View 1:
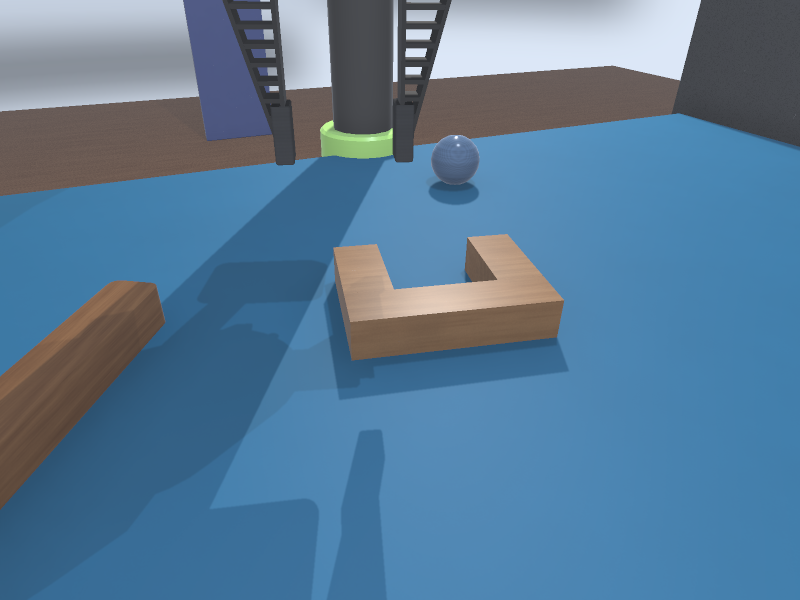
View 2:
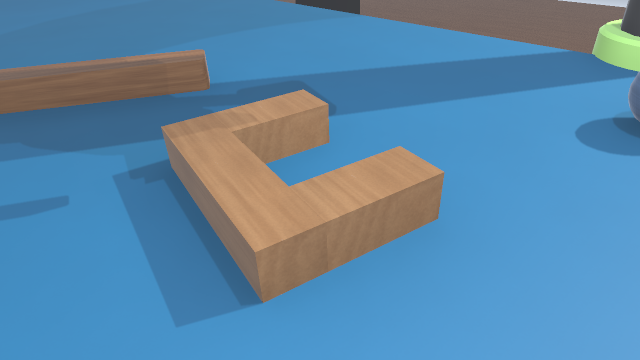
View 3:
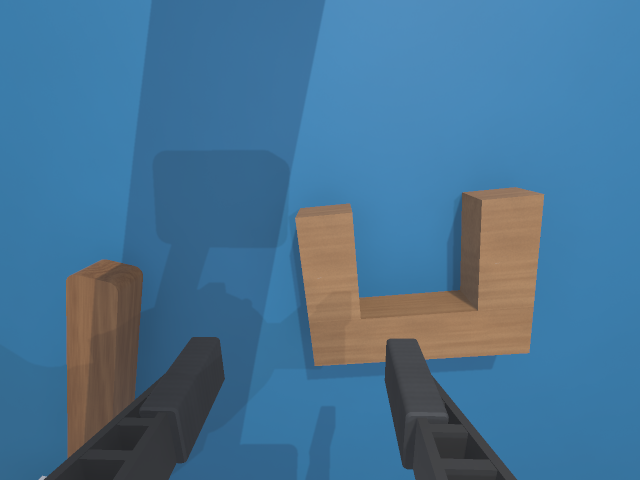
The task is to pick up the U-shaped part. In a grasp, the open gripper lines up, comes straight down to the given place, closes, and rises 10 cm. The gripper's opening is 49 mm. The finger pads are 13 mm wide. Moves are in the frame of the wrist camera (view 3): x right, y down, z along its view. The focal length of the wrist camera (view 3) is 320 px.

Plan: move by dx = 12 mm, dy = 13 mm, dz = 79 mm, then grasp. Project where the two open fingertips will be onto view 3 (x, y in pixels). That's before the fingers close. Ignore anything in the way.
[288, 328] and [377, 329]

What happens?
A finger hits the U-shaped part on the way in.
